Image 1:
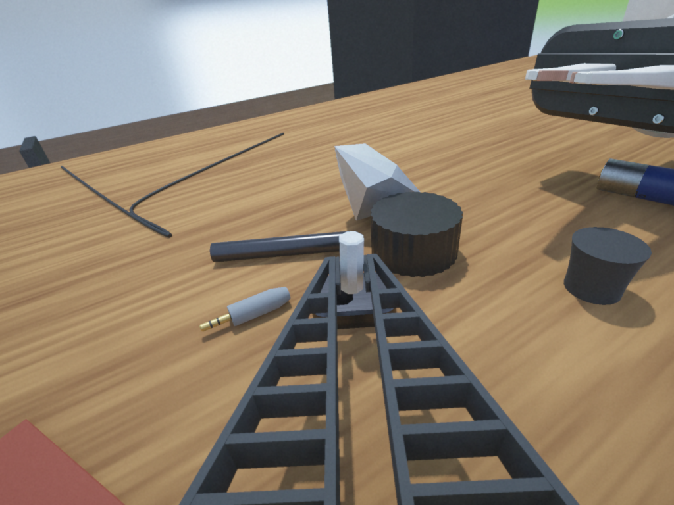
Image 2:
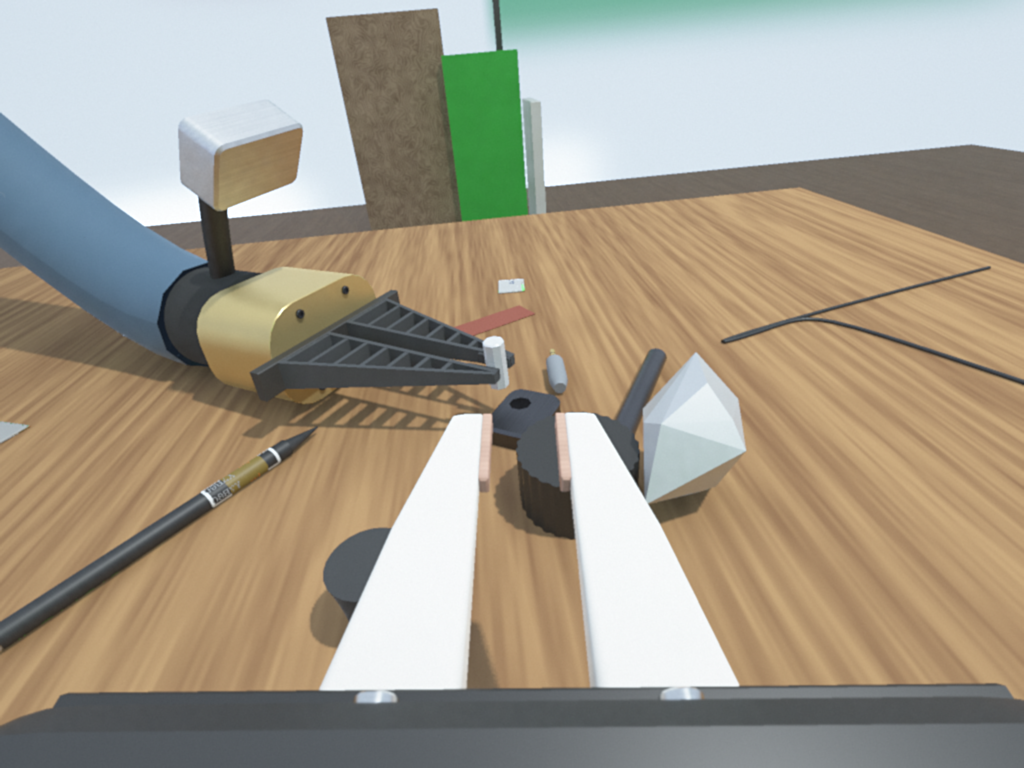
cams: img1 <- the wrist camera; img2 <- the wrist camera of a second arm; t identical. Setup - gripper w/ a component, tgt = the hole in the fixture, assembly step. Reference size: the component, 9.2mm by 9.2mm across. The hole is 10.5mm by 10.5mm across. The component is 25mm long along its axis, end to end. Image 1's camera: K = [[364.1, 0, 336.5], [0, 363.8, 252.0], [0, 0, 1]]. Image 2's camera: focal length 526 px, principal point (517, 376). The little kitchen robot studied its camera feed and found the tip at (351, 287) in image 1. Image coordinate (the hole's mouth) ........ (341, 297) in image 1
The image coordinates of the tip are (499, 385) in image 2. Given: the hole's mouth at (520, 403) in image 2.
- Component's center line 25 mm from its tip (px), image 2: (493, 340)

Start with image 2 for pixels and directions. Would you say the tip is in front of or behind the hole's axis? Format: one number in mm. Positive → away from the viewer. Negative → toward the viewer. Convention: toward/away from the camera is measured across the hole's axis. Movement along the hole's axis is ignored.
-0.3

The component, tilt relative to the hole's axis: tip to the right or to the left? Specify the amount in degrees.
Right, 1°
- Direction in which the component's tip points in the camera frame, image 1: [0.03, 0.82, 0.56]
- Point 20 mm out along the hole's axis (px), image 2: (517, 369)

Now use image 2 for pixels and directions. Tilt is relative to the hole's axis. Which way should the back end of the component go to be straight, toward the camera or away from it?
Away from the camera, by 3°.
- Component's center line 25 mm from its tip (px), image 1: (351, 237)
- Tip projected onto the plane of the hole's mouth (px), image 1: (353, 308)
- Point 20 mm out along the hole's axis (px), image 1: (338, 261)
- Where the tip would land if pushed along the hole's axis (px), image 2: (501, 405)
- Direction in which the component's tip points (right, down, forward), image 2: [0.10, 0.83, 0.55]

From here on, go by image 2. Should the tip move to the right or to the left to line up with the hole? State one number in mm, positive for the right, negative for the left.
+9.5

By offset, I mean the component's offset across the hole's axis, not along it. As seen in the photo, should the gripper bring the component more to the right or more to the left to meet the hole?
It should bring it more to the right.
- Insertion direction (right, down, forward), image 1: [0.08, 0.82, 0.56]

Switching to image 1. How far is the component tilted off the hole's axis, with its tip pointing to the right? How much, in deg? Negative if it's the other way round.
-3

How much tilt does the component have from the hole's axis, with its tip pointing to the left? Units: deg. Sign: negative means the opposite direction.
+3
